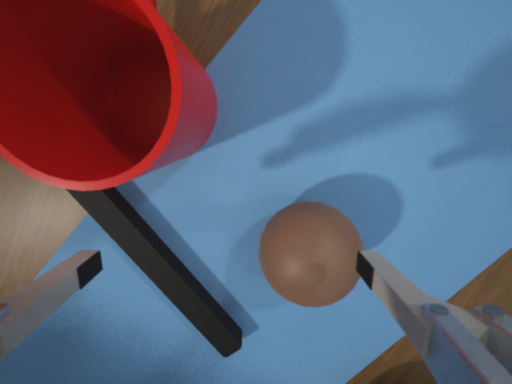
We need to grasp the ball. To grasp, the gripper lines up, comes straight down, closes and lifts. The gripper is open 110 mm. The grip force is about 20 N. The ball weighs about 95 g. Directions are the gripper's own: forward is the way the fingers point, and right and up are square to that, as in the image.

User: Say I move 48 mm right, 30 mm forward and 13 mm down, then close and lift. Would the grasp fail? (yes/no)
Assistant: yes

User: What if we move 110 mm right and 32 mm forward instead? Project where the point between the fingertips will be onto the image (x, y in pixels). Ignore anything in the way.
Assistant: (432, 232)
